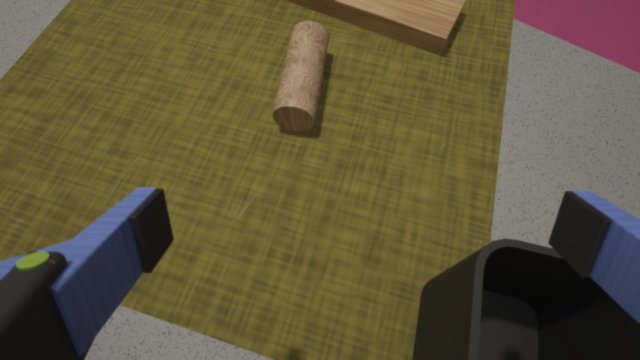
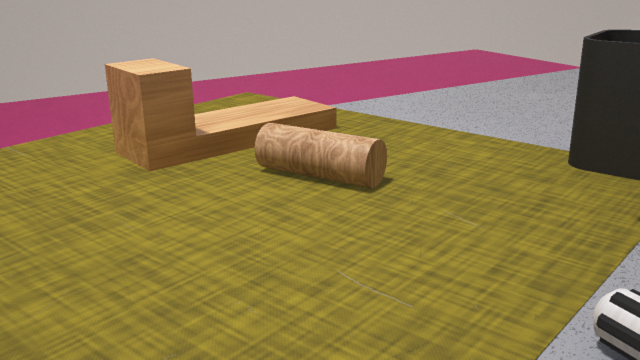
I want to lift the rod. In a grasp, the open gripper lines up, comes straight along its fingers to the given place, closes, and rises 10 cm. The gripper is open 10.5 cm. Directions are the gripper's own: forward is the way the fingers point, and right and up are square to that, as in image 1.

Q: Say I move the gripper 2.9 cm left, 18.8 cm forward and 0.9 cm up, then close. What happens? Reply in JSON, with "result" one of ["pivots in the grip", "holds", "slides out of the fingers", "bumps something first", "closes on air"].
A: {"result": "holds"}

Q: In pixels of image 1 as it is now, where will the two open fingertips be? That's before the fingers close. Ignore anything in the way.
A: (230, 76) and (370, 77)

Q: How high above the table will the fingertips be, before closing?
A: 2.0 cm
